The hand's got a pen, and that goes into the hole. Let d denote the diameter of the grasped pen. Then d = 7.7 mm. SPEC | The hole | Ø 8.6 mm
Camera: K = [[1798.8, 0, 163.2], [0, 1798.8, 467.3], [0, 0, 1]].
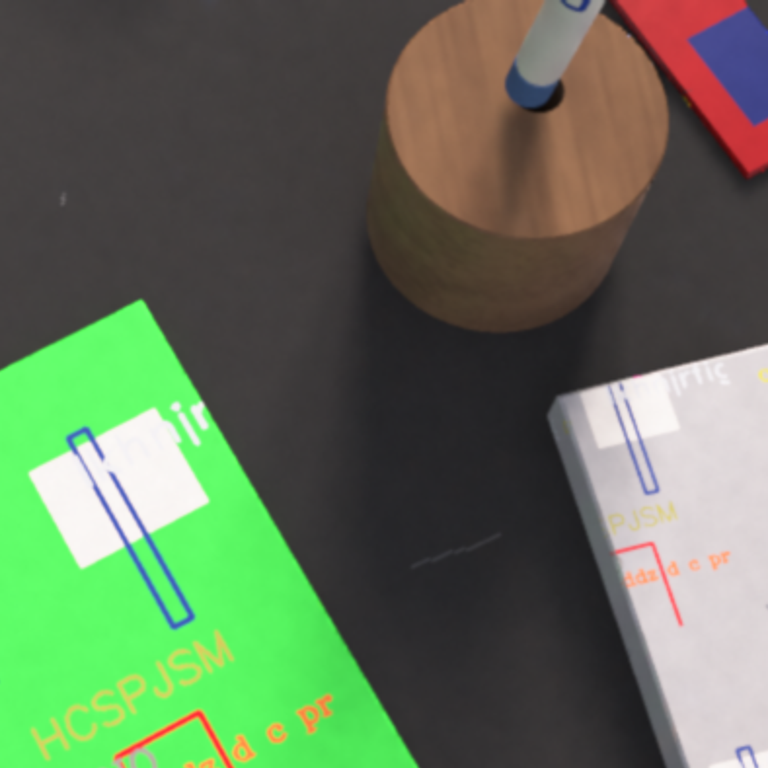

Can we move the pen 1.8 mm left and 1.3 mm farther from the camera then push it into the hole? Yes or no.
No. That move goes the wrong way. Swing the pen's top 5° left and 6° farther from the camera, pivoting on its leading end. Shift the pen 1.8 mm right and 1.3 mm farther from the camera. Then push it straight in.
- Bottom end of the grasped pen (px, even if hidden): (527, 87)
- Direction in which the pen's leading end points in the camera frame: [-0.02, 0.20, 0.98]
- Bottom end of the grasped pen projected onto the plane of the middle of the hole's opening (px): (525, 93)
